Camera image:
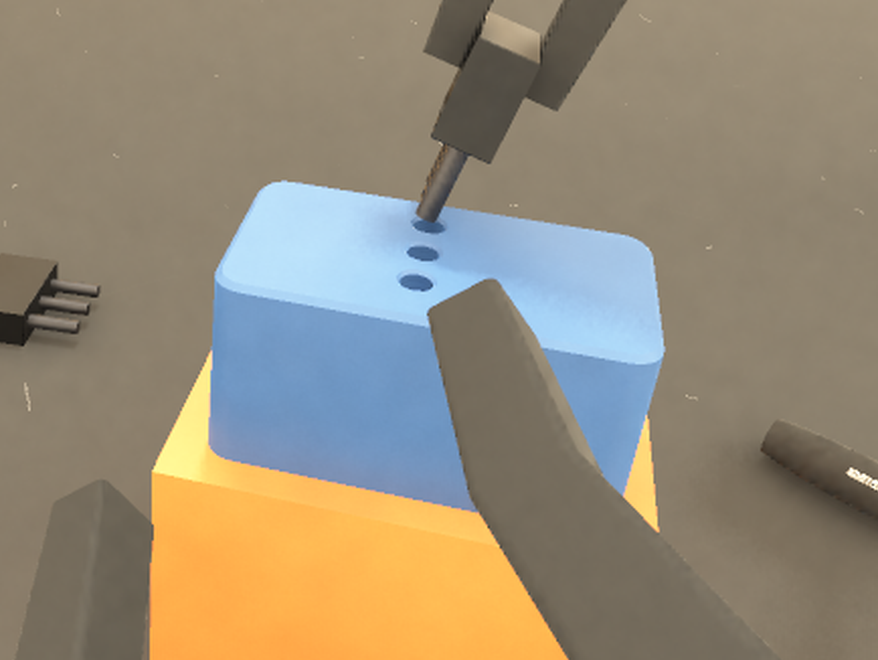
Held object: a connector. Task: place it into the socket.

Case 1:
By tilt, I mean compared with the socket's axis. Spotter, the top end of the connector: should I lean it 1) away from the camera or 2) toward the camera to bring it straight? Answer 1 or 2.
2

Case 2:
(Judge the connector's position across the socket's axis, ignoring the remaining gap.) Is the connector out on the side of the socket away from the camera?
Yes

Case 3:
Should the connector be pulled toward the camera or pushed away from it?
pulled

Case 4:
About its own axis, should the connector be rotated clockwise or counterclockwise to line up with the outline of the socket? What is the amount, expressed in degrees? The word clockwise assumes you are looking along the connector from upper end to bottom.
2° counterclockwise

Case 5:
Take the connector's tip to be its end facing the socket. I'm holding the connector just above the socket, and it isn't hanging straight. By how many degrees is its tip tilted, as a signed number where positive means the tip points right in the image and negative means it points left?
-17°

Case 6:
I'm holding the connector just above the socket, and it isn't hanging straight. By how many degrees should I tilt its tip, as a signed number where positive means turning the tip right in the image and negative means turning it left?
17°

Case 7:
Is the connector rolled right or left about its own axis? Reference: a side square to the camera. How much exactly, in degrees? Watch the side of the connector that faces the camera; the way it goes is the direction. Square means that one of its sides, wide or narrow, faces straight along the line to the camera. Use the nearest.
3° right

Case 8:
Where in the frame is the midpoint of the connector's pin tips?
(430,199)

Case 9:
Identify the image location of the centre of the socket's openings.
(423,250)

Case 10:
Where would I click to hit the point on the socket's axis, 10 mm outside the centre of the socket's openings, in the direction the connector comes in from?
(429,208)

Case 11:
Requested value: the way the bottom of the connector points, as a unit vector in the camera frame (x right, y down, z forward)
[-0.36, 0.85, 0.38]

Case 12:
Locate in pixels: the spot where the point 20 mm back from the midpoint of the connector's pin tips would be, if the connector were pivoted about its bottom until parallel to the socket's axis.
(443,116)

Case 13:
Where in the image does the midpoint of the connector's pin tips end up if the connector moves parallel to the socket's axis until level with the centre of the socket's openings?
(428,211)

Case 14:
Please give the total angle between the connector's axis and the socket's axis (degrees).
19
